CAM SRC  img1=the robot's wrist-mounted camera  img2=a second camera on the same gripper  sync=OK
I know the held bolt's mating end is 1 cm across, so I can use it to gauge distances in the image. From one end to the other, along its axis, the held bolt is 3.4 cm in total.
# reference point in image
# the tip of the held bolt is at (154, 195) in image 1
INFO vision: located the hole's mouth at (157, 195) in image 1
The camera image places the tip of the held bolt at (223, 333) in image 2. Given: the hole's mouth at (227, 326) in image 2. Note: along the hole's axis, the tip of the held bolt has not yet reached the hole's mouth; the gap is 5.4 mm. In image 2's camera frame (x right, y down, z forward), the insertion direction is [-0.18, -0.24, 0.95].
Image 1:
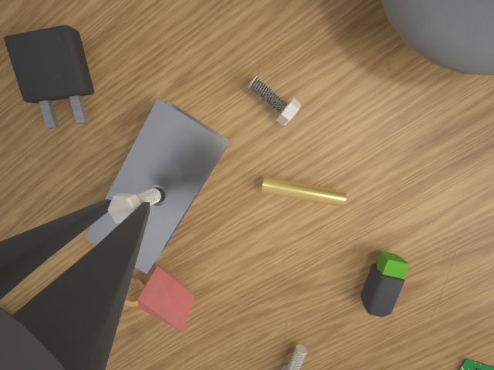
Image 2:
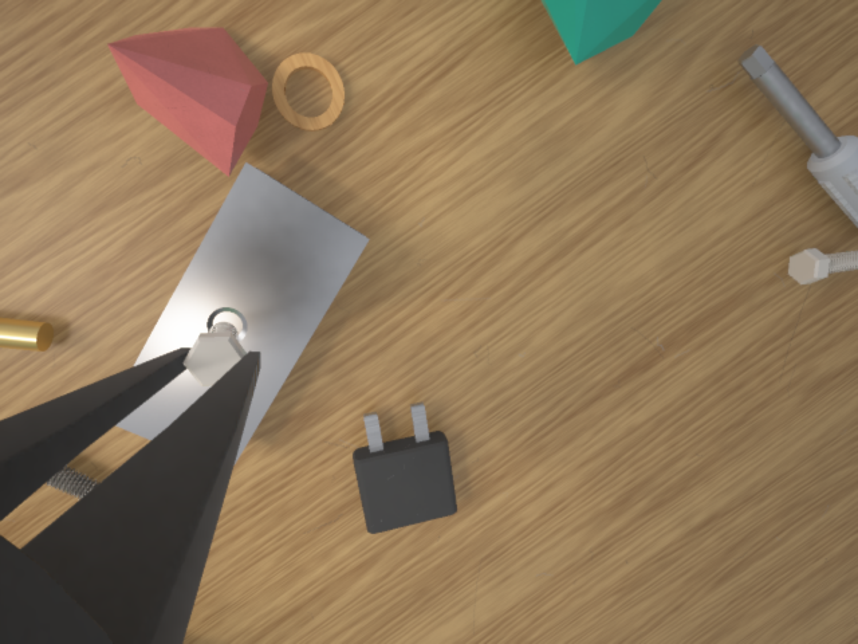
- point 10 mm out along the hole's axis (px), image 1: (151, 199)
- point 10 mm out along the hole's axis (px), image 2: (221, 332)
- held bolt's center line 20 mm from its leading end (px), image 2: (219, 349)
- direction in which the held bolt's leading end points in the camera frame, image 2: [-0.32, -0.24, 0.92]
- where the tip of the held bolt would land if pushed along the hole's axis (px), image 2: (227, 330)
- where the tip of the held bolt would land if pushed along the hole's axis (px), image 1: (157, 193)

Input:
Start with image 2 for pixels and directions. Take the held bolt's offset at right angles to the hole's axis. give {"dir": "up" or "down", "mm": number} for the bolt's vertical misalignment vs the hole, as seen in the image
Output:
{"dir": "down", "mm": 1.6}

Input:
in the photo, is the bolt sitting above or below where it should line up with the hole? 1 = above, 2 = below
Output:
2

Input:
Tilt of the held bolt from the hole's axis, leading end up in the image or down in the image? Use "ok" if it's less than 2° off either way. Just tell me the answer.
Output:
ok

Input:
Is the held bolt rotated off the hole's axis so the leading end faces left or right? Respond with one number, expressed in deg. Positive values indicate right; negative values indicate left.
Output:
-8

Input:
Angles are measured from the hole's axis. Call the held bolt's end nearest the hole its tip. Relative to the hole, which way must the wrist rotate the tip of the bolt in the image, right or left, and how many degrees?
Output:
Right, 8 degrees
